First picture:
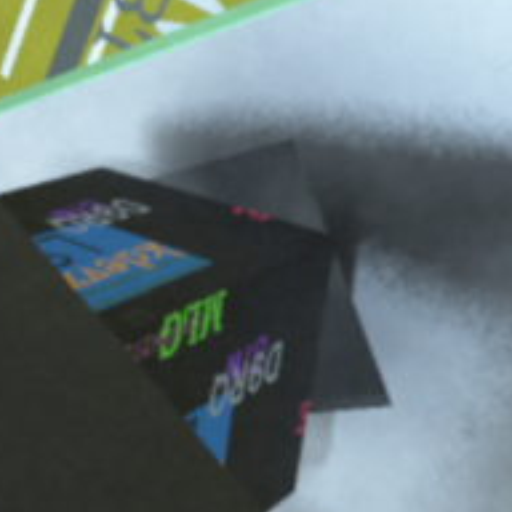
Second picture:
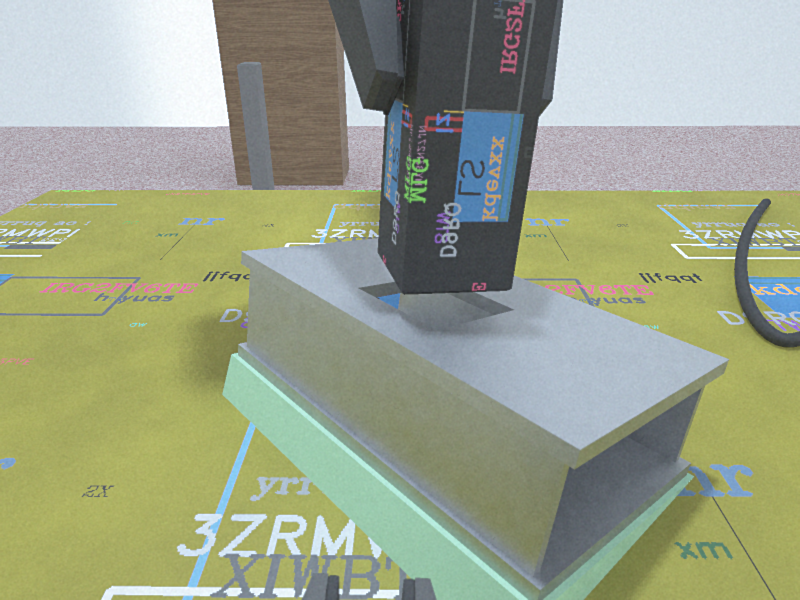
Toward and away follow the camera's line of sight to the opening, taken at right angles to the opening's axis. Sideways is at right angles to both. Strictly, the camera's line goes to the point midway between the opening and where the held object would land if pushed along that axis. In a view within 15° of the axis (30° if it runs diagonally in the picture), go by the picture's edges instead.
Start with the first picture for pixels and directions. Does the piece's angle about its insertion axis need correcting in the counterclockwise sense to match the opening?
Yes.
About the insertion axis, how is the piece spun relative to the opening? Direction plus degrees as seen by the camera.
CW 28.2°
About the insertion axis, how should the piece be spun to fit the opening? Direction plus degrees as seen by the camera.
CCW 28.2°
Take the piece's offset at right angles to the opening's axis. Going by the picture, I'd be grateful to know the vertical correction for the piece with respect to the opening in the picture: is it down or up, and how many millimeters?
Up, 1.0 mm
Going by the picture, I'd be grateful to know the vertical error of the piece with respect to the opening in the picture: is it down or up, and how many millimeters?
Down, 1.0 mm
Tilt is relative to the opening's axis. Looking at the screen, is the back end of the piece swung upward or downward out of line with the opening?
upward
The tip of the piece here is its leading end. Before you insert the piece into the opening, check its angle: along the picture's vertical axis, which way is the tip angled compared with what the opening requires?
Down
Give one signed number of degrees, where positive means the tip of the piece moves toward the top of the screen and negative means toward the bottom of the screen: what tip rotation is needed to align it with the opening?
4.9
